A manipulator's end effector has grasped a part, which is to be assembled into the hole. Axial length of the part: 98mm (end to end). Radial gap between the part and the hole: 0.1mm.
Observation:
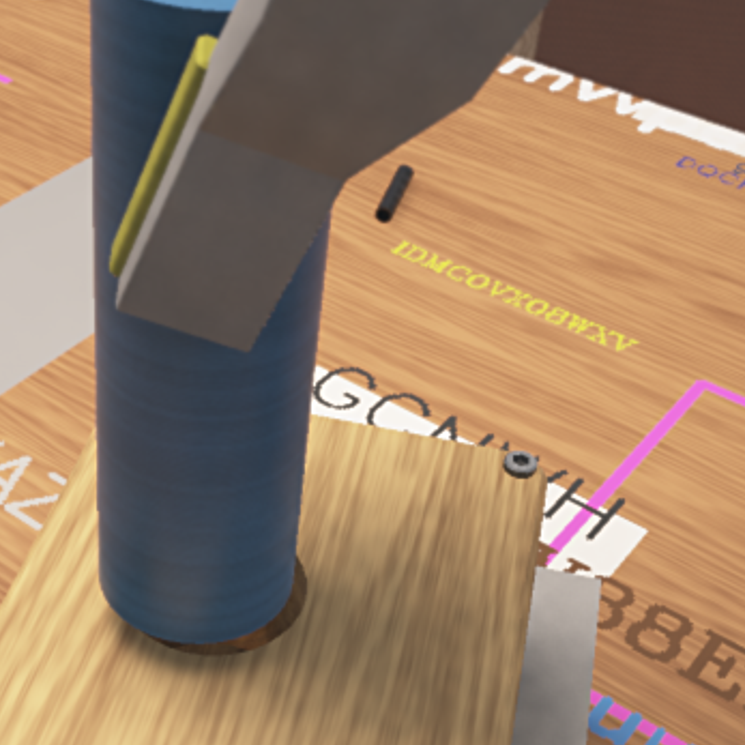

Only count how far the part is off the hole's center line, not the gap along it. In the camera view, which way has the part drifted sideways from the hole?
To the left
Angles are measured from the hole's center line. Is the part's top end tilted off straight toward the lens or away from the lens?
Away from the lens, 2.7 degrees.
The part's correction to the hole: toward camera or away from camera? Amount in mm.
Away from camera, 4.8 mm.
